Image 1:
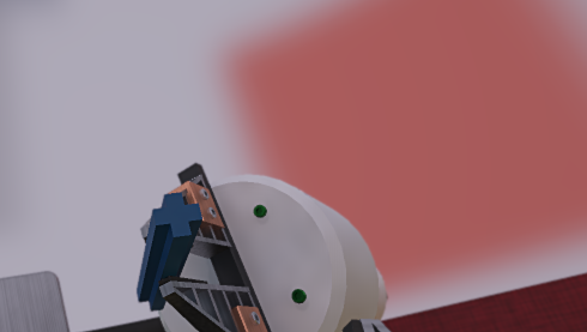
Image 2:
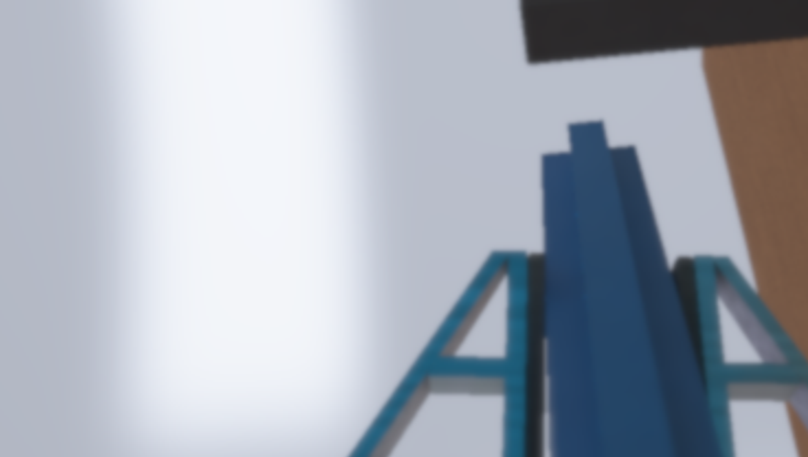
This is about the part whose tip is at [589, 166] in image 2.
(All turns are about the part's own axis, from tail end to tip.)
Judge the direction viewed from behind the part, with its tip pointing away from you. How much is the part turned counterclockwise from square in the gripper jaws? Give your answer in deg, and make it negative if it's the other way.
+7

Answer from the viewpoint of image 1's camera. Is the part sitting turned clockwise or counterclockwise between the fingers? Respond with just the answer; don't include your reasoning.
clockwise

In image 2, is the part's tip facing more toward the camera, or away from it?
away
